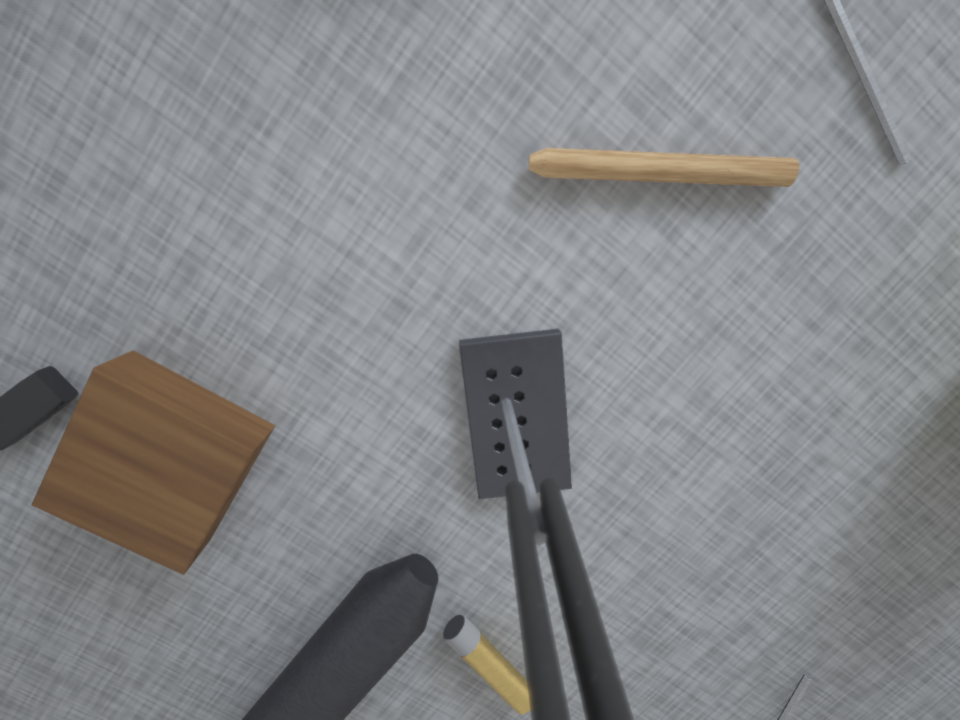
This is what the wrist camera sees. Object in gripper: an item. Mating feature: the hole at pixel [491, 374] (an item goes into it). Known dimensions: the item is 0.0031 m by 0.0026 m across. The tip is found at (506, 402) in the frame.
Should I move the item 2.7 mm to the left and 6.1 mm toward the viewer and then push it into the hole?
Not yet. Roll the item 2 degrees anticlockwise, as seen from its back end. Then make that move, and push it straight in.

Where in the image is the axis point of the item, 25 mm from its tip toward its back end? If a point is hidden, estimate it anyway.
(515, 438)

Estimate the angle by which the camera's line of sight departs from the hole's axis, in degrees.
18 degrees

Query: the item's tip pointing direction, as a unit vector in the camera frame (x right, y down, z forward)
[-0.04, -0.27, 0.96]

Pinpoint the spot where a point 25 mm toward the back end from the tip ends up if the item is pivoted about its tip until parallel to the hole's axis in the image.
(514, 439)

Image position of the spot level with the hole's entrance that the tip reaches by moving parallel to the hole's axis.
(503, 391)
